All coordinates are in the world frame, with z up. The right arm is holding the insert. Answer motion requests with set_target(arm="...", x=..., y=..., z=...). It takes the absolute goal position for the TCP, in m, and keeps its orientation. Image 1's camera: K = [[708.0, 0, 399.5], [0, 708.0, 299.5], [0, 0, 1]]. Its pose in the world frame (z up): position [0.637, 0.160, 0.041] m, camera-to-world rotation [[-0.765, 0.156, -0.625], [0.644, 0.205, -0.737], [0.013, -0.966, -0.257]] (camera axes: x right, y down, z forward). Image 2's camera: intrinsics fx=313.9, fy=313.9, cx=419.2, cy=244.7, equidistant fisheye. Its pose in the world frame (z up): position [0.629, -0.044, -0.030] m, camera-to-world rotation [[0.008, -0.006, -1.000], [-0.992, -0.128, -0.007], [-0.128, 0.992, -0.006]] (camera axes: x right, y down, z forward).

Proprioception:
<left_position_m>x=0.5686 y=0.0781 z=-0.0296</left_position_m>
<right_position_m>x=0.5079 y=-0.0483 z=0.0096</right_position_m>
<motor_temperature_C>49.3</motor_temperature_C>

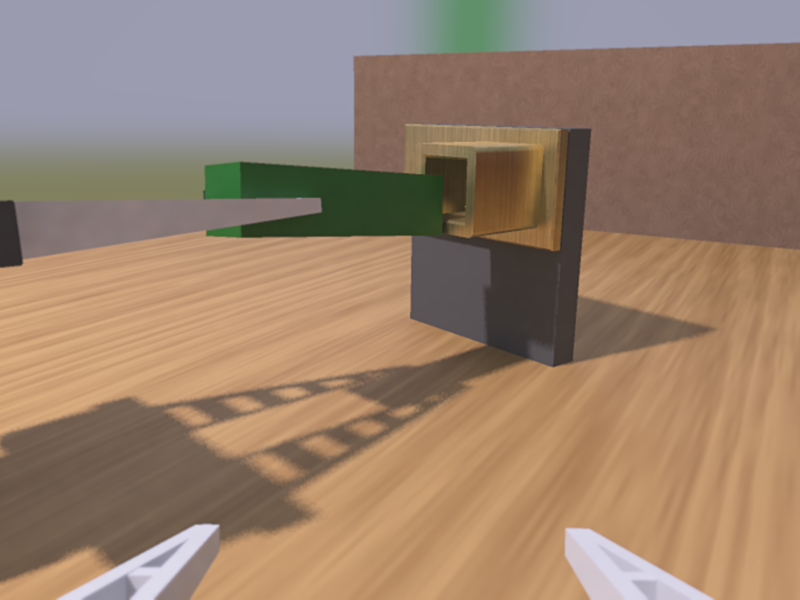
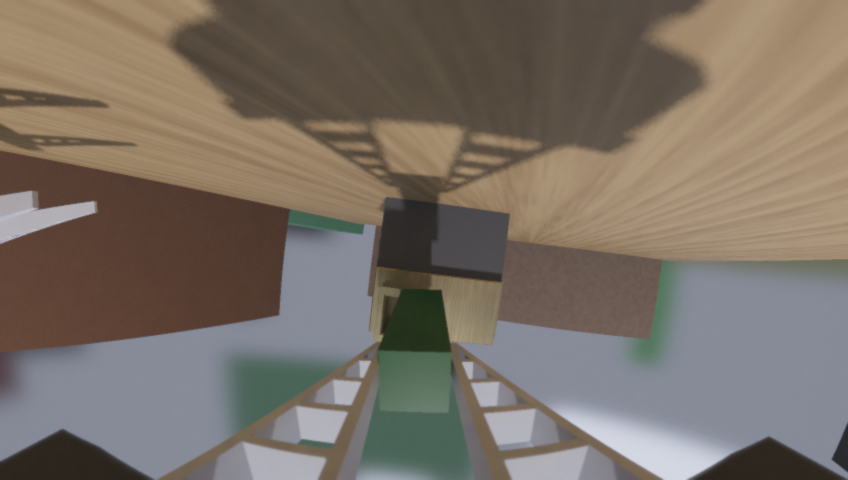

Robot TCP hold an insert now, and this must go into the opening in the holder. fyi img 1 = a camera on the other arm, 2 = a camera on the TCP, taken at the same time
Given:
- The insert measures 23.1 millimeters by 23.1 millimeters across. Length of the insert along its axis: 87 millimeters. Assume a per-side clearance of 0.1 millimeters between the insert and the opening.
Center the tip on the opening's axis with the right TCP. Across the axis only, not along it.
set_target(arm="right", x=0.5079, y=-0.0381, z=0.0170)
